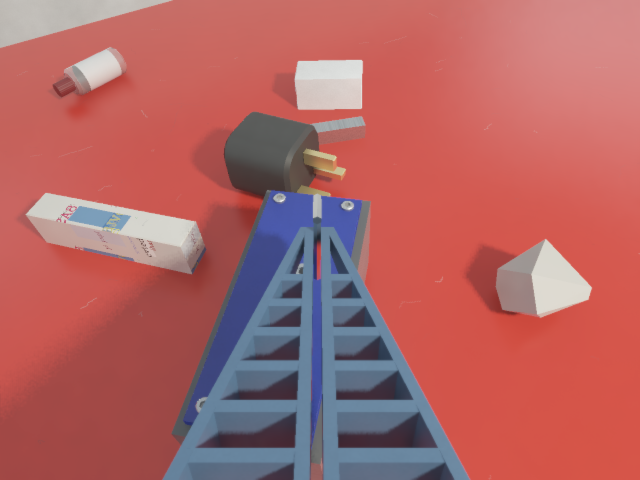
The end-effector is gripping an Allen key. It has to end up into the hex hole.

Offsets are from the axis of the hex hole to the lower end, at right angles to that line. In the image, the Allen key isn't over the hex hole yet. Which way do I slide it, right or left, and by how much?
Left, 5.1 mm
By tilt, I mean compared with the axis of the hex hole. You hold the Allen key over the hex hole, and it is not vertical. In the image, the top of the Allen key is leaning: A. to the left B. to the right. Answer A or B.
B
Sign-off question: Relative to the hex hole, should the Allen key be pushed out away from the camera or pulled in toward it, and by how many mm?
Out away from the camera, 5.4 mm
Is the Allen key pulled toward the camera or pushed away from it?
pulled
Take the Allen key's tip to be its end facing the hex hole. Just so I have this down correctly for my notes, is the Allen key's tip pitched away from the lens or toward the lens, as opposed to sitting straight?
Toward
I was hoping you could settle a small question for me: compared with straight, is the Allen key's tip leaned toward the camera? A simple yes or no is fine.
Yes
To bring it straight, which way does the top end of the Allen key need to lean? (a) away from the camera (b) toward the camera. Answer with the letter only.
b
